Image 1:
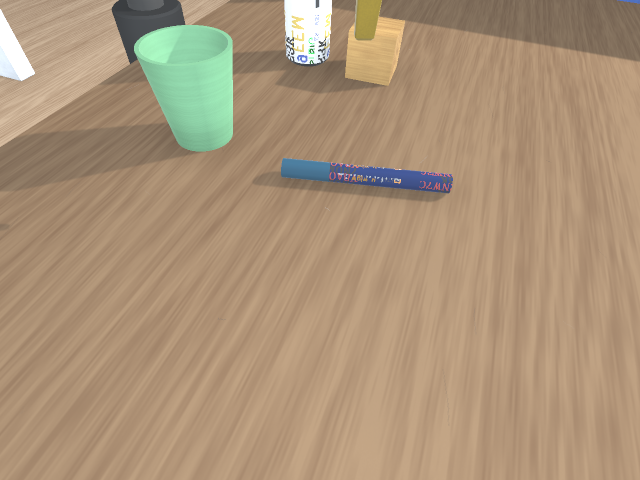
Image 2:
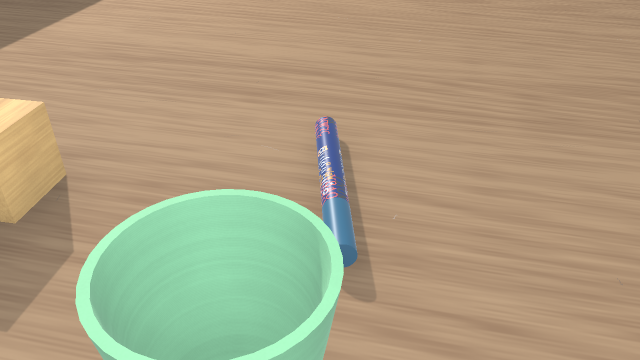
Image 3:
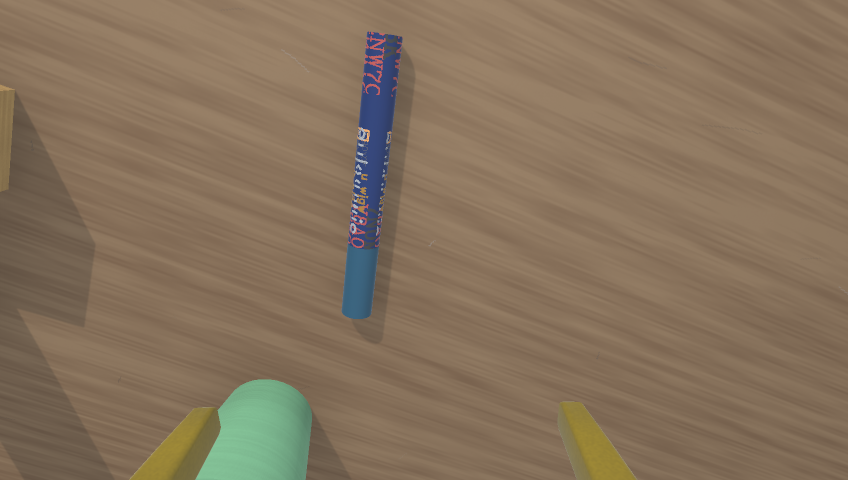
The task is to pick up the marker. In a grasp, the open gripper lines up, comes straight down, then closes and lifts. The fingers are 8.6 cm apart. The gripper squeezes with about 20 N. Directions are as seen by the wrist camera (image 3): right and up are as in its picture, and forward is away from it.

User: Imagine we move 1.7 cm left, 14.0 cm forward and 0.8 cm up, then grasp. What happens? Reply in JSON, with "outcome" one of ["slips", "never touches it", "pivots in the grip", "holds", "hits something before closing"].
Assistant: {"outcome": "holds"}
